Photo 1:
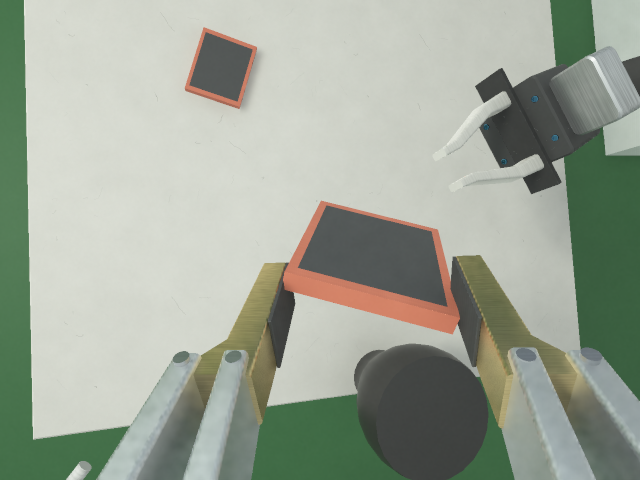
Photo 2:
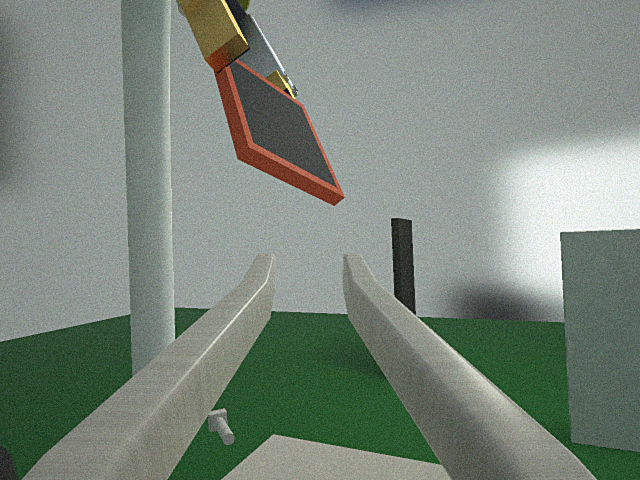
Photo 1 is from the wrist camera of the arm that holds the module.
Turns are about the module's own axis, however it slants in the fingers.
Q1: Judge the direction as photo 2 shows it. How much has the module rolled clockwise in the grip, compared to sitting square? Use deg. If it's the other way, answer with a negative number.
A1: -16.4

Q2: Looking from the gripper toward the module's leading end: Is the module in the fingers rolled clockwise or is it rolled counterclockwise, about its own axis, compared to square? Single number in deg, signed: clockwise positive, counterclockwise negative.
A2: +16.4

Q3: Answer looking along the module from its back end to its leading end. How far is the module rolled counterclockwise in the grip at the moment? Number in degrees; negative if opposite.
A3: -16.4

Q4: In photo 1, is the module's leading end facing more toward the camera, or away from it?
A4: Away

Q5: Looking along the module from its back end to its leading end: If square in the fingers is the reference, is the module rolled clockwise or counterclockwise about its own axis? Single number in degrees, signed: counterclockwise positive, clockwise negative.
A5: -16.4
